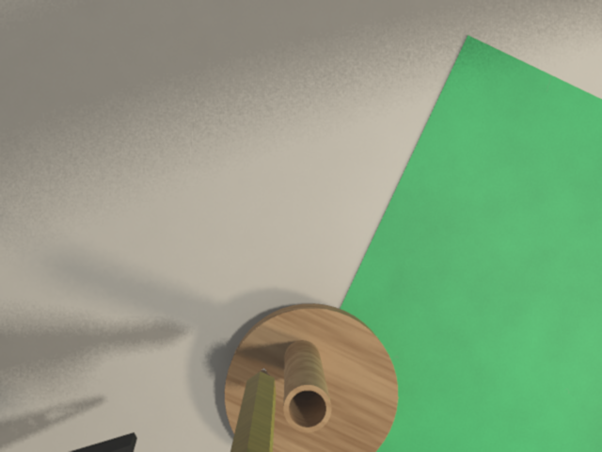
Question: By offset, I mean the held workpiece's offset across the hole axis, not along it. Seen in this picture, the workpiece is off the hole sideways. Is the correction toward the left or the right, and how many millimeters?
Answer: Toward the right, 16.7 mm
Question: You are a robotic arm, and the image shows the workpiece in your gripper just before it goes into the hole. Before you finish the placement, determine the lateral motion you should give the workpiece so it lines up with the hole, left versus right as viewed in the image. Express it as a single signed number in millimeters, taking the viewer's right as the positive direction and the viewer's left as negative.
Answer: +16.7 mm
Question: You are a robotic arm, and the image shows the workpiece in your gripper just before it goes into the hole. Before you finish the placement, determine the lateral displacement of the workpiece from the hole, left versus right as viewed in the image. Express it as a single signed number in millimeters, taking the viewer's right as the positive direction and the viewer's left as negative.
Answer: -16.7 mm
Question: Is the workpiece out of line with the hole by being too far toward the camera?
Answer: Yes
